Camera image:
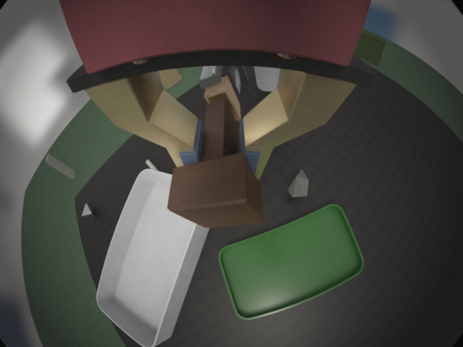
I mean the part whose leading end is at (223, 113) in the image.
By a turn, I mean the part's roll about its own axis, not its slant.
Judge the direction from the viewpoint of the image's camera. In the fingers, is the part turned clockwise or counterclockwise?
Counterclockwise

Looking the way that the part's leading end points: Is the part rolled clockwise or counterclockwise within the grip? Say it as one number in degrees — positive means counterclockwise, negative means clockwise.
21

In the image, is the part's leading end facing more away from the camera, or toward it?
Away

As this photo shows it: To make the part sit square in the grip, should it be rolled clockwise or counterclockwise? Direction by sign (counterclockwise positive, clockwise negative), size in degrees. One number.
-21
